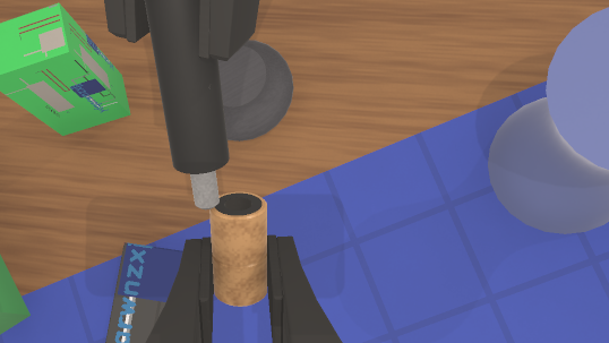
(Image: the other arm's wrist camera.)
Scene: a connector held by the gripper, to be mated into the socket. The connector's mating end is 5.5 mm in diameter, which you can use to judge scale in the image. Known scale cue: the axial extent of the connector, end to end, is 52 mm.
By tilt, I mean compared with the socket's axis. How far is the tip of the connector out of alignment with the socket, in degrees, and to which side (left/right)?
4 degrees, right

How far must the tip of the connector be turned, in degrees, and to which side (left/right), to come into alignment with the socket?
4 degrees, left

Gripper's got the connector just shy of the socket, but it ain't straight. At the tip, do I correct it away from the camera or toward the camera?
Toward

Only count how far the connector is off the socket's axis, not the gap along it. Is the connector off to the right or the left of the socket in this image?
The left

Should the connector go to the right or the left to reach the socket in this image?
The right
